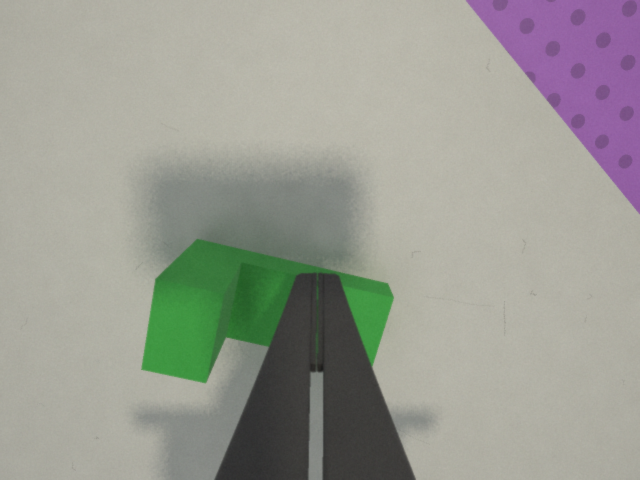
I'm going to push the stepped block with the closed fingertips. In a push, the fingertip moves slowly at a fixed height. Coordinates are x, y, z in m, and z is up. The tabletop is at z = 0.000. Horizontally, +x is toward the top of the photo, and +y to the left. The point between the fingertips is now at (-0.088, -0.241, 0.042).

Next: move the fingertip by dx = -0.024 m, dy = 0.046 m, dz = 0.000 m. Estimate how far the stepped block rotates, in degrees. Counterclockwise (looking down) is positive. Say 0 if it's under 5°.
16
